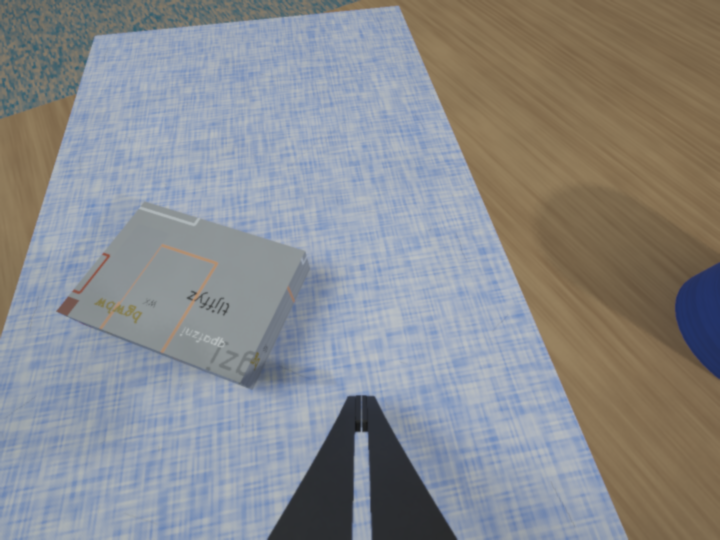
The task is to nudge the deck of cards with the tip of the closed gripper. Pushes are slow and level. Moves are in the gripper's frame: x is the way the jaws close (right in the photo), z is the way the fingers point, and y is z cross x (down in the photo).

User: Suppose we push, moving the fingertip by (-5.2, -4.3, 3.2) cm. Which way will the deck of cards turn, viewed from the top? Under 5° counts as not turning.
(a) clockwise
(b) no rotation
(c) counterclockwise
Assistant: c
